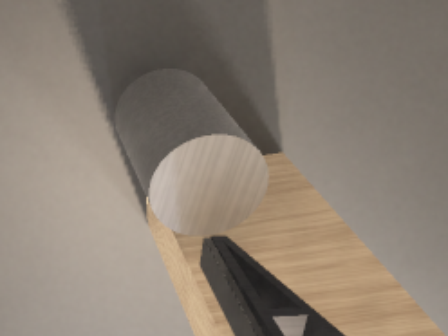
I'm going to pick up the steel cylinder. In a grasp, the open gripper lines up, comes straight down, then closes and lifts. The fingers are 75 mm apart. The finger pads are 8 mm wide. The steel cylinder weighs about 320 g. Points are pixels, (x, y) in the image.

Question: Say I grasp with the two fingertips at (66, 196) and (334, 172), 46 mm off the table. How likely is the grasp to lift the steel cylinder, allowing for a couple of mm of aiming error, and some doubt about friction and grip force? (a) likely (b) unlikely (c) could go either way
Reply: c
